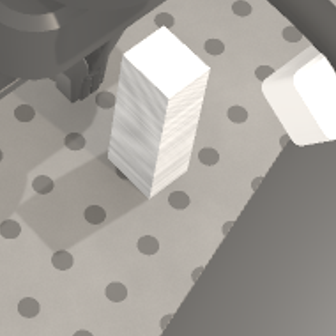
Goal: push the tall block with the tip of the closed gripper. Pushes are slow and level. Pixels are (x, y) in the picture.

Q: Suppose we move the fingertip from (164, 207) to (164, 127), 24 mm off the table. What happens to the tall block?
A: It slides, and turns counterclockwise by about 40° (seen from above).
